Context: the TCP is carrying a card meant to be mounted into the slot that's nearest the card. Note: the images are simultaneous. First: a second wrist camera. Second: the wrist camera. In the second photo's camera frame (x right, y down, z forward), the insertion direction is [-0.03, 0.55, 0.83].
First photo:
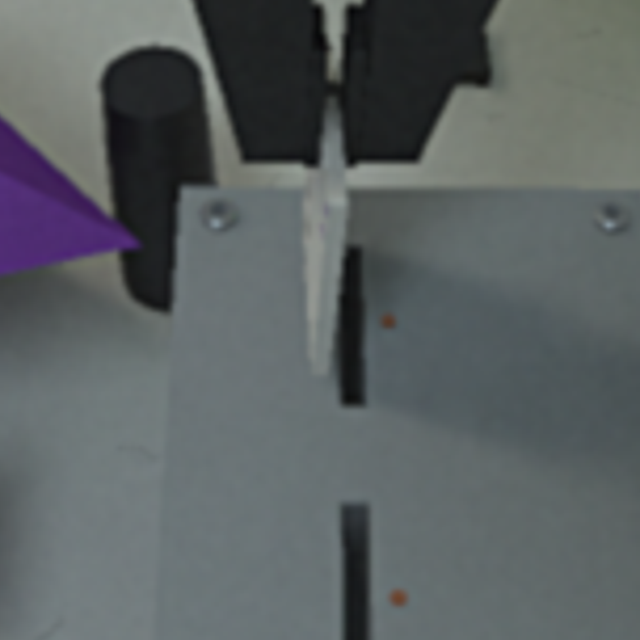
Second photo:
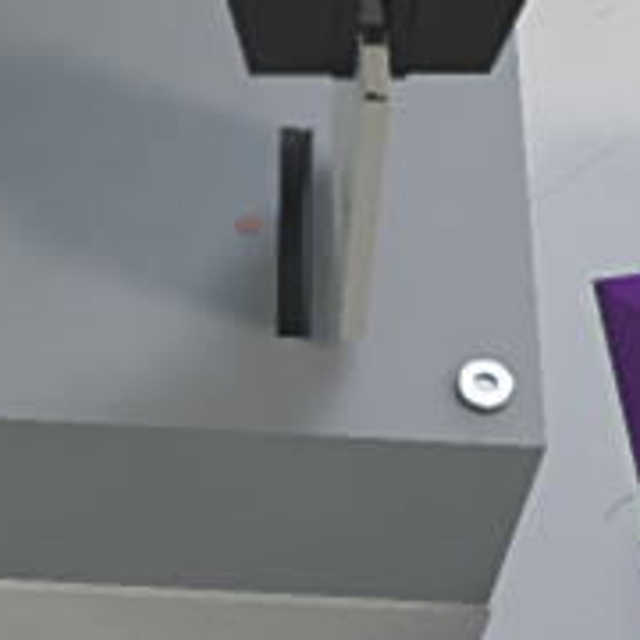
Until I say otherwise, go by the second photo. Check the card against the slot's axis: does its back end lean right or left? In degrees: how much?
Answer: Left, 2.6°
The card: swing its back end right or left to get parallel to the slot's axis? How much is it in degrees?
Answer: Right, 2.6°
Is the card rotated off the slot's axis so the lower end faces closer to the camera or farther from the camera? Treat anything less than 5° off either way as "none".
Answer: none
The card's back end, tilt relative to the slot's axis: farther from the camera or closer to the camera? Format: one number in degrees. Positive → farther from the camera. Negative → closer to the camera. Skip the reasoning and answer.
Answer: +0.1
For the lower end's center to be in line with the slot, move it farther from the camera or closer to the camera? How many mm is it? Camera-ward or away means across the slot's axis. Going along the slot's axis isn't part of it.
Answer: Farther, 2 mm
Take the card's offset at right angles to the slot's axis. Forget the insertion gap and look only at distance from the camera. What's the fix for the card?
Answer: Move it away from the camera.
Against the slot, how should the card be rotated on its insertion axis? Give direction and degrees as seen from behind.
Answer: Clockwise 2.3°
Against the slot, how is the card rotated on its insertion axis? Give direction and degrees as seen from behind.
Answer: Anticlockwise 2.3°
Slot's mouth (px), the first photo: [351, 322]
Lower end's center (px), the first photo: [315, 295]
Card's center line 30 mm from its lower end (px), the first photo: [330, 131]
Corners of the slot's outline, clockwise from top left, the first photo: [336, 245], [361, 245], [366, 405], [340, 405]
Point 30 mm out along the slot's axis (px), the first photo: [359, 160]
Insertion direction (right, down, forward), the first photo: [0.06, 0.57, 0.82]
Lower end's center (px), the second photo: [346, 233]
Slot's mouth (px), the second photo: [295, 227]
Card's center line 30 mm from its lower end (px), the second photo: [367, 8]
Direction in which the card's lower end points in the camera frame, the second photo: [0.01, 0.56, 0.83]
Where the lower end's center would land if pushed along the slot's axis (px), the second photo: [343, 249]
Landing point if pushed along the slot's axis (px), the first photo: [314, 307]
